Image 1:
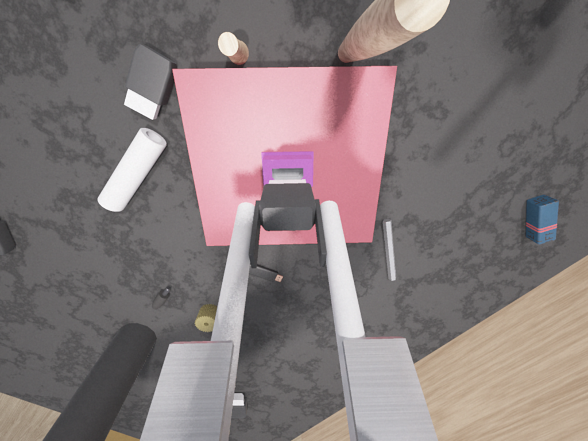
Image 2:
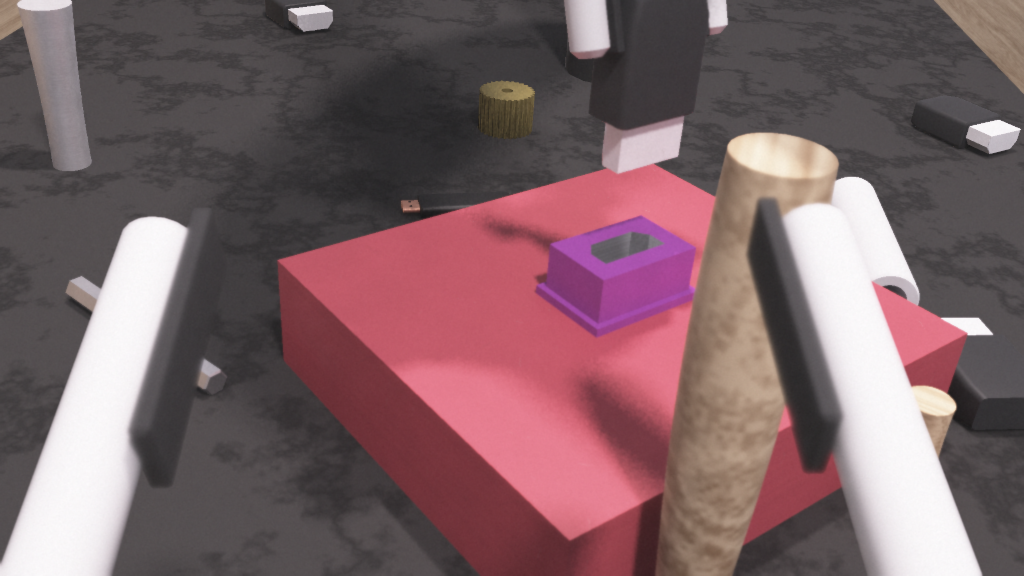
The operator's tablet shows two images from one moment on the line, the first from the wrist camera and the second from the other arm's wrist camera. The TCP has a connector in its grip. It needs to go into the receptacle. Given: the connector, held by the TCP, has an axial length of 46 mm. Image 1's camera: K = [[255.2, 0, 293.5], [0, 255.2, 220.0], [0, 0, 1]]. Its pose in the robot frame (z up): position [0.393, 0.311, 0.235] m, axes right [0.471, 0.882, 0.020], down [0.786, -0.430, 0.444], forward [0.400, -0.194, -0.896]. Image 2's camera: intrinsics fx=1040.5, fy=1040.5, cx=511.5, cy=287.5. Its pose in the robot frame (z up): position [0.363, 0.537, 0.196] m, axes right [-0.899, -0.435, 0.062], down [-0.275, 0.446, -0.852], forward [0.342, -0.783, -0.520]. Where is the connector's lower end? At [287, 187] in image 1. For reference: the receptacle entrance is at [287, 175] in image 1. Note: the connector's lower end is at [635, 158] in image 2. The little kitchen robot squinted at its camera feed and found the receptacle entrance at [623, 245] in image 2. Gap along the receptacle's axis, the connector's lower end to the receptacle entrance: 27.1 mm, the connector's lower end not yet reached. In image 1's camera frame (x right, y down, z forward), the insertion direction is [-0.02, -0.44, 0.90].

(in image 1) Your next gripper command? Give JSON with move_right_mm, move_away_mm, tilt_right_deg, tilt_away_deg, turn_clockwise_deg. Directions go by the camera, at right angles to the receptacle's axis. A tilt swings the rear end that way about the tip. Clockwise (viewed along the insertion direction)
{"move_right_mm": 0.0, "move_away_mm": 0.0, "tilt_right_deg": 0, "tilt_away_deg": 0, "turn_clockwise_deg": 0}
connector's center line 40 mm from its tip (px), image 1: [287, 214]
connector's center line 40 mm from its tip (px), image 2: [654, 13]
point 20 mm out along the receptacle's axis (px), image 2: [632, 182]
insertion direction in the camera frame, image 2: [-0.06, 0.85, 0.52]
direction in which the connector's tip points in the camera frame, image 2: [-0.06, 0.85, 0.52]
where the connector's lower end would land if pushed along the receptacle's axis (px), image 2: [623, 245]
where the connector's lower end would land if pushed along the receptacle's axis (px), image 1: [287, 175]
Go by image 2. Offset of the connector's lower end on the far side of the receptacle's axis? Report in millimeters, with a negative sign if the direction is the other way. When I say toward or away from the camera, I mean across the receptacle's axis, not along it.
0.0
